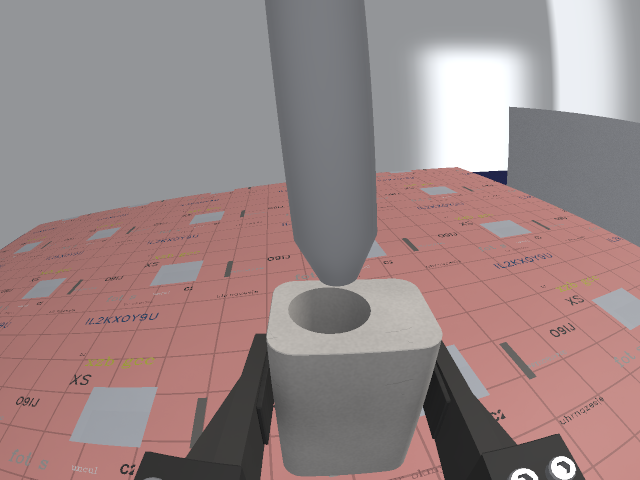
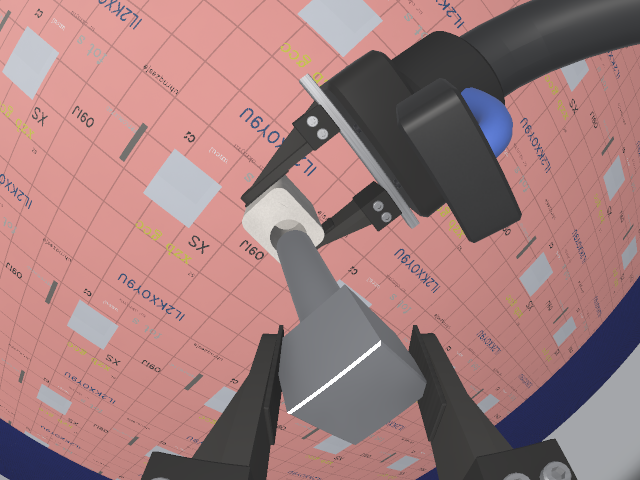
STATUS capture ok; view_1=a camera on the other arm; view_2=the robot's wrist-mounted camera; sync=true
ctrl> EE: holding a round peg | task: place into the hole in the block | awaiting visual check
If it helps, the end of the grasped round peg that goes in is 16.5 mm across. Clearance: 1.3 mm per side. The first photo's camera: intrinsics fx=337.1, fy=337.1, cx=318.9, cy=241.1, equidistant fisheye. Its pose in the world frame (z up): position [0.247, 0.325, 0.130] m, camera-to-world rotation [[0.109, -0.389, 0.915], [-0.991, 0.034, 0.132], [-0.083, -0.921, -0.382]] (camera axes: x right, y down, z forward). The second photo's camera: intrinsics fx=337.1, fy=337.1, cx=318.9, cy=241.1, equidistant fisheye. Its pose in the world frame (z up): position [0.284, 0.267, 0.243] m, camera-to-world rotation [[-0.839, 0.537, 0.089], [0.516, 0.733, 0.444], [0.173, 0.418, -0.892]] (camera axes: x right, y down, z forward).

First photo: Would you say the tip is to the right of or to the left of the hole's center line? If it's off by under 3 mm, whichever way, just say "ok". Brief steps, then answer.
Tip at [338, 274], hole at [329, 308]
Gap along the axis ≈ 10.0 mm
Pushed straight in, it lands at [337, 313]
Its miss has a component of 7.8 px to the right
Scale that way ≈ 4.41 px/mm
Offset = 7.8 / 4.41 = 1.8 mm
=> ok
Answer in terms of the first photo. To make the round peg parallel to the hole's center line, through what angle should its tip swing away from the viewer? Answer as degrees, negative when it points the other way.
-5
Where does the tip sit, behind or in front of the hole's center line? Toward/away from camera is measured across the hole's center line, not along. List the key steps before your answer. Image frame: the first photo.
The first photo: tip at [338, 274], hole at [329, 308]
The second photo: tip at [290, 239], hole at [288, 237]
Let g be the gap along the axis, d the offset away from the first photo's camera, and s the offset to the right in the first photo
s ≈ 1.8 mm
In the first photo it looks 7.0 mm out along the axis: 0.83 g + 0.56 d - 0.01 s = 7.0
In the second photo it looks 0.9 mm across the axis (right is positive): -0.86 d - 0.52 s = 0.9
Solving: g = 9.9 mm, d = -2.1 mm
=> In front
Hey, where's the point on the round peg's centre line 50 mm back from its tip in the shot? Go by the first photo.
[316, 17]
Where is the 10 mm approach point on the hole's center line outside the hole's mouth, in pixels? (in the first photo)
[330, 269]
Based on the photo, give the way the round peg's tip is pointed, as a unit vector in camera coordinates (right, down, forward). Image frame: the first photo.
[0.09, 0.89, 0.46]
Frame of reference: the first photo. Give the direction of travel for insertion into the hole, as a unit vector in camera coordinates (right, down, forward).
[0.00, 0.92, 0.39]
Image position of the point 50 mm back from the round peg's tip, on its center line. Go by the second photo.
[314, 291]
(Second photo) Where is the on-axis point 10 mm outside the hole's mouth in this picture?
[289, 244]
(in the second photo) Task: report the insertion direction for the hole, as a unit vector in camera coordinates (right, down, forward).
[-0.13, -0.36, 0.93]
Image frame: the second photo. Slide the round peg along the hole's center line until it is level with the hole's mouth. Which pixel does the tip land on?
[289, 232]
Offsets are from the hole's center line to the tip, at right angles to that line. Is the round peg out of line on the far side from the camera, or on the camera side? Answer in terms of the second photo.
On the camera side, 2.6 mm.
